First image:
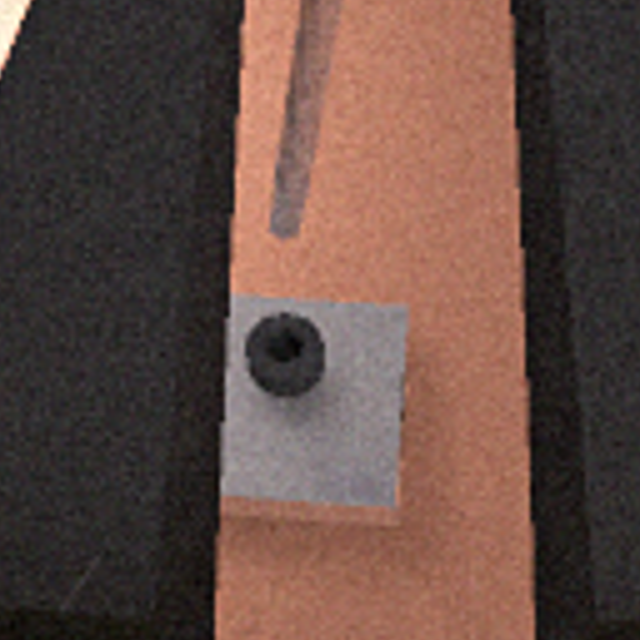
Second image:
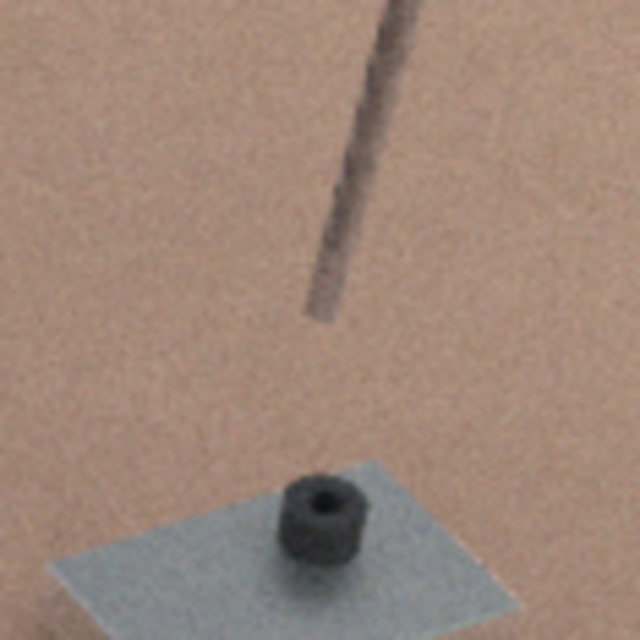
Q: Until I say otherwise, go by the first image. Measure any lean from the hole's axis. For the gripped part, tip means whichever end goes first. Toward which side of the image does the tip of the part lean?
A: Left
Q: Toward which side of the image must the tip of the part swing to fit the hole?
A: Right
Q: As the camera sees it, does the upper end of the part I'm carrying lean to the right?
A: Yes
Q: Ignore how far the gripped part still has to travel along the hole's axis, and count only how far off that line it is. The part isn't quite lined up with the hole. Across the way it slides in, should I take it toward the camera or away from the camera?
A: toward
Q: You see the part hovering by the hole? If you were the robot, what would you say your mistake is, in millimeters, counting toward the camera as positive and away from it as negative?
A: -7.2 mm
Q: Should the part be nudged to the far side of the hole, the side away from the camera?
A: No
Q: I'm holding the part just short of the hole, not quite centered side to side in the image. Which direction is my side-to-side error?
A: Rightward.
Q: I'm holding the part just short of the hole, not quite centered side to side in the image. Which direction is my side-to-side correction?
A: Leftward.
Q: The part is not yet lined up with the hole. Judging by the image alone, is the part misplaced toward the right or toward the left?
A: Toward the right
